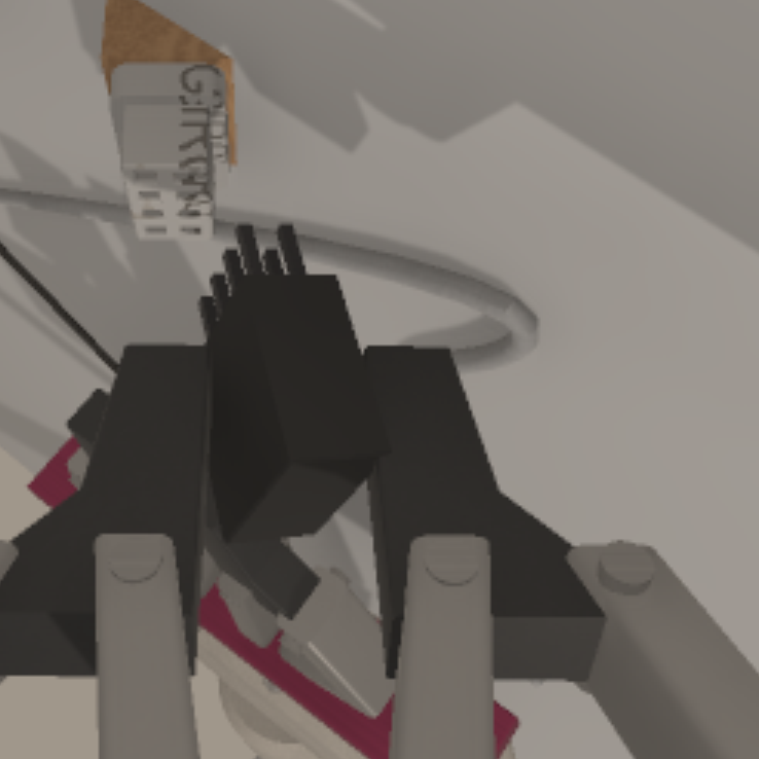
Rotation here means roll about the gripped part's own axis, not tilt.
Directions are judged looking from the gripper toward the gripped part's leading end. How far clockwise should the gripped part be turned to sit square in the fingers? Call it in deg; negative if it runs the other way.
-19
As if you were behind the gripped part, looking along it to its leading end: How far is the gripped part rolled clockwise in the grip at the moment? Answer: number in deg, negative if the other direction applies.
19
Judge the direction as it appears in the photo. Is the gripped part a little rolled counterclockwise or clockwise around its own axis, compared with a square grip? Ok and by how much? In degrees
19° clockwise
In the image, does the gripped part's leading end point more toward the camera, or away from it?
Away
